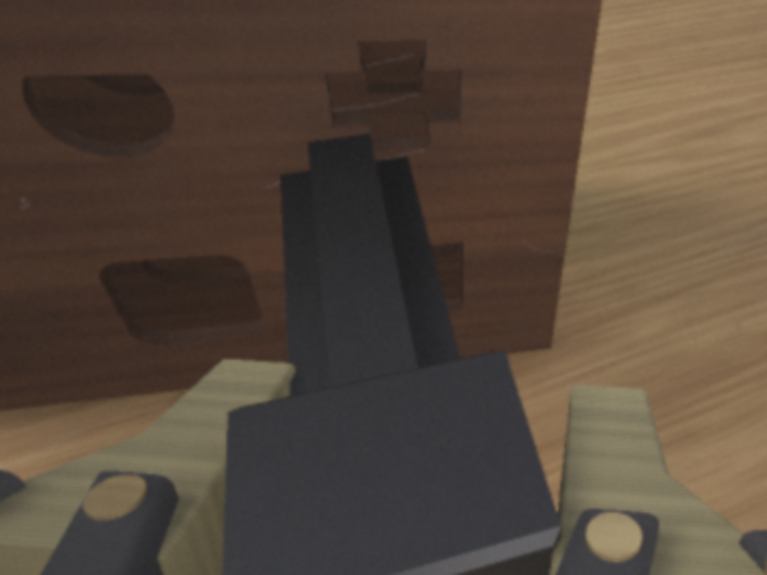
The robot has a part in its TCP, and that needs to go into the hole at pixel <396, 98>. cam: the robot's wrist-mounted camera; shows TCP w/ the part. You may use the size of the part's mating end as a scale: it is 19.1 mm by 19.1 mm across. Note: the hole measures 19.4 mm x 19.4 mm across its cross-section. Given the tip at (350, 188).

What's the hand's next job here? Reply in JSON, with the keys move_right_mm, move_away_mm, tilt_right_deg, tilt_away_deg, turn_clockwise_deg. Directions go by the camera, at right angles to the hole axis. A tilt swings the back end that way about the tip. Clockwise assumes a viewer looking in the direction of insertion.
{"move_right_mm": 7.6, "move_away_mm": -14.2, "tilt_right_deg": -5, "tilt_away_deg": 5, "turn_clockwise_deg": 3}
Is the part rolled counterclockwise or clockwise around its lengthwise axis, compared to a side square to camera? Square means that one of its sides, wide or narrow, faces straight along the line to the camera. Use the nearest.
Counterclockwise
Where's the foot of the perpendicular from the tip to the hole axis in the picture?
(397, 114)
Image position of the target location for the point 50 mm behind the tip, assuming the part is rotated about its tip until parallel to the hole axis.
(355, 479)
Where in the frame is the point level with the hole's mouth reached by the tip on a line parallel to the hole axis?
(350, 171)
